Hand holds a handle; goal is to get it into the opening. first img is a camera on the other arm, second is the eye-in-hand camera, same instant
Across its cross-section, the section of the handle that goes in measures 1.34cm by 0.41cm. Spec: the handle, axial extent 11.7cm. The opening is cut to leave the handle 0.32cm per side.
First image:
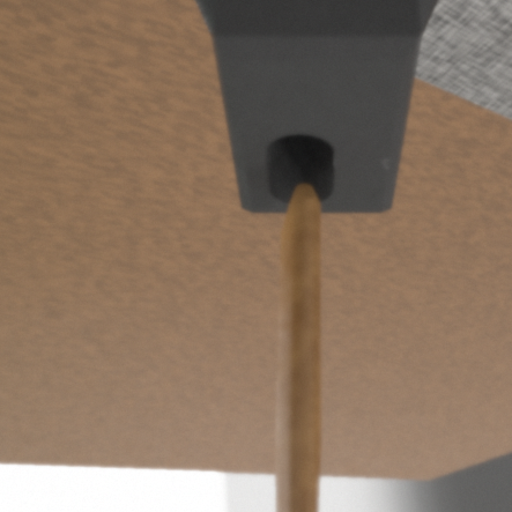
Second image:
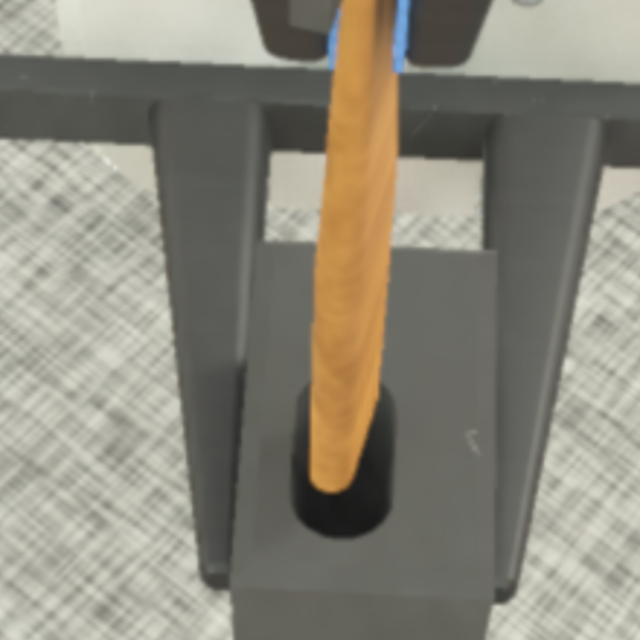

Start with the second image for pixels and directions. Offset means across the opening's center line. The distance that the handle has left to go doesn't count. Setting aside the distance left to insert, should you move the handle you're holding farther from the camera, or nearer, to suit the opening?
Farther

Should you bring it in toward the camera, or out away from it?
Out away from it

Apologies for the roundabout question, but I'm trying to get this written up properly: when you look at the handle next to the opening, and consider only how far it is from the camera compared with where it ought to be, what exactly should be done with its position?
Move it farther from the camera

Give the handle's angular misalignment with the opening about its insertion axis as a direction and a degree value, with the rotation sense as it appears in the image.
clockwise 13 deg
